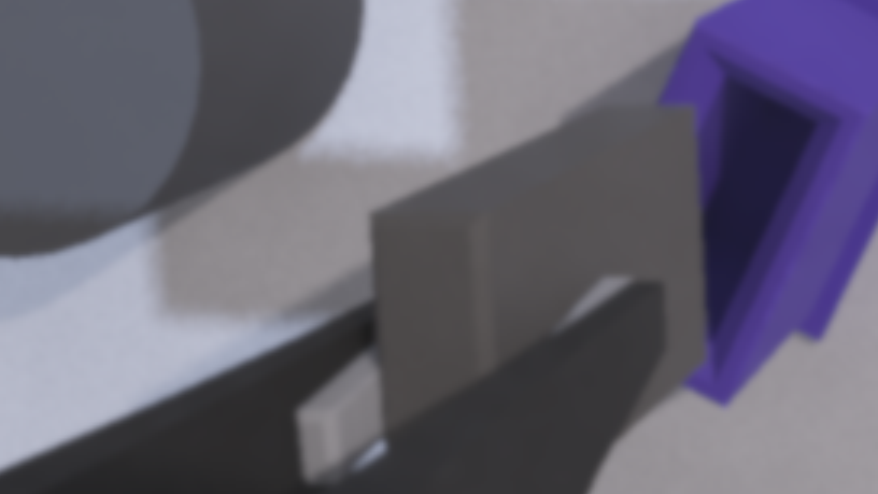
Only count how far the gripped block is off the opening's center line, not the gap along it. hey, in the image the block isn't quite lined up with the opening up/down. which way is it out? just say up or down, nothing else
up

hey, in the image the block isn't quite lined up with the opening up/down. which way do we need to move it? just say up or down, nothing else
down

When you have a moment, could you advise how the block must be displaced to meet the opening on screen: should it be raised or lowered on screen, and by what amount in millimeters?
Lowered, 0.8 mm

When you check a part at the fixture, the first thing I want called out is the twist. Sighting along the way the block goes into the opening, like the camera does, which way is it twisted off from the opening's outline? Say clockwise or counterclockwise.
counterclockwise

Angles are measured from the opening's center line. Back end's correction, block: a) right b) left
b

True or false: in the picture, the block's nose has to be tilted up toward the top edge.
True

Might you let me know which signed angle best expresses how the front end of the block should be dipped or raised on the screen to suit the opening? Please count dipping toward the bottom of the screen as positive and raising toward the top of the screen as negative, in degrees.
-4°

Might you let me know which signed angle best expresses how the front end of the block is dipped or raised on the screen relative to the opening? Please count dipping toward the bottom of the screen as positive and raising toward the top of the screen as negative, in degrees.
+4°

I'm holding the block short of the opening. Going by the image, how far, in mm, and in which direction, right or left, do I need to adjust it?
1.7 mm, right

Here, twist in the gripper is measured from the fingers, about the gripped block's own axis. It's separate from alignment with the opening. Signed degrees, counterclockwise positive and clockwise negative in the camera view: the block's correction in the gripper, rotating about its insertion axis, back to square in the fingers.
-2°

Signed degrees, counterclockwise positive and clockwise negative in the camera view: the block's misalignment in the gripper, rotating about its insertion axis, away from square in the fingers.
2°
